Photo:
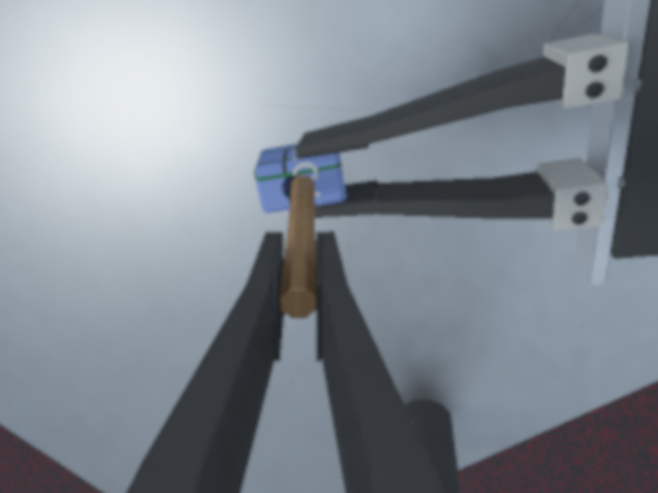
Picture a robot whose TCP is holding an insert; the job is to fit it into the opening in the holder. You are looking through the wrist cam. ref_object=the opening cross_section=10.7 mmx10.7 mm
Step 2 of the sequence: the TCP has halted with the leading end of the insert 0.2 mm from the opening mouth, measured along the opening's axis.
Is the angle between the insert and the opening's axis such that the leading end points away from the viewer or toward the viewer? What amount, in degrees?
toward, 0.6°

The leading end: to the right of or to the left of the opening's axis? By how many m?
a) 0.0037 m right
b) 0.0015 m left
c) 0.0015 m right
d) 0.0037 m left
a

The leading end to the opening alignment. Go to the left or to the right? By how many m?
left, 0.0037 m
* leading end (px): [303, 185]
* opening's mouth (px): [294, 187]
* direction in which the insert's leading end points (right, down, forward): [0.05, -0.53, 0.84]
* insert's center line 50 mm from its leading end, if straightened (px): [300, 238]
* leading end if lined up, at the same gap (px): [294, 187]
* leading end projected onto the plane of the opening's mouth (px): [303, 185]
